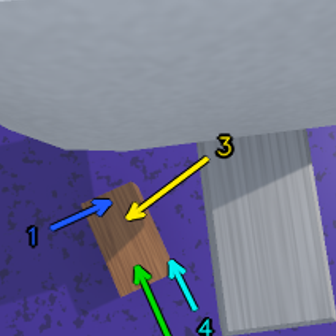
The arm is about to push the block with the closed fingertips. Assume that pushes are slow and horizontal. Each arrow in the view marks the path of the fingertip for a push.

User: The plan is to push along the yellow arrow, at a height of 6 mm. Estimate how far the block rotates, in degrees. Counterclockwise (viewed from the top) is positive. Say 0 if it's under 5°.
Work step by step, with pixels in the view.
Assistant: The push goes from (206, 159) to (129, 217).
In the view, it goes mostly left.
The center of mass is at (129, 238).
The push's line passes above the center of mass.
Pushing left, above the center of mass, turns it counterclockwise.
Answer: 25
